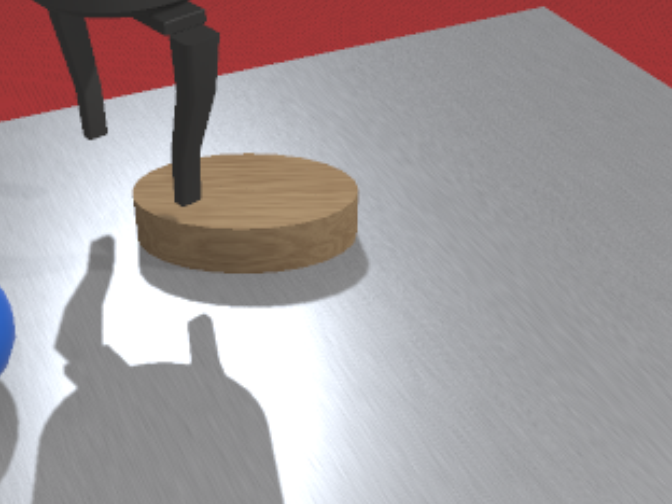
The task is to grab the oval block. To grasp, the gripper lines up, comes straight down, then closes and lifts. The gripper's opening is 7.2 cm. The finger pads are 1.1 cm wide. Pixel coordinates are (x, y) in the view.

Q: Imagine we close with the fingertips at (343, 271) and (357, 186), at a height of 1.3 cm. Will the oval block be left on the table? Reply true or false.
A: true
